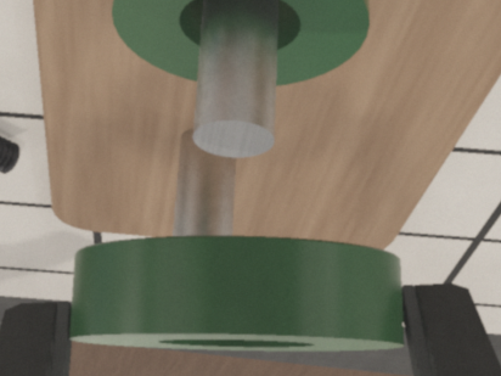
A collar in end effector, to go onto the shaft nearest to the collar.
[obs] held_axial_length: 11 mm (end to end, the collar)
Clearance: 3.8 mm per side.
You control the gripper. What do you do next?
Swing the collar's rear end 2° to the left and 14° toward the viewer, pivoting on its leading end. Shift the collar 13.3 mm away from the viewer. Then push it straight on.

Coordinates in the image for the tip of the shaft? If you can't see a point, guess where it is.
[233, 139]

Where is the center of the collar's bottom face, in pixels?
[237, 258]

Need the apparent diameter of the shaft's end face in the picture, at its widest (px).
81 px

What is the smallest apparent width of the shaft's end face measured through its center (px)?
37 px

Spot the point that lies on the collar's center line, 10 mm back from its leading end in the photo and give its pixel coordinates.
[236, 335]

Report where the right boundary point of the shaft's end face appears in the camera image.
[274, 141]

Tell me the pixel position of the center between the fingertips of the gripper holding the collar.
[235, 300]

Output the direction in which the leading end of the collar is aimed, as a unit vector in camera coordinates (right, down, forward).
[0.02, -0.94, 0.34]

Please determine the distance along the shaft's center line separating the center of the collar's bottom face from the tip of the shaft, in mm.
24.4 mm

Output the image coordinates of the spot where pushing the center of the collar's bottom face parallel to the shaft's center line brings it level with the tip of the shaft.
[244, 99]

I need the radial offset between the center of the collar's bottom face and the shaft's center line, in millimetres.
13.3 mm
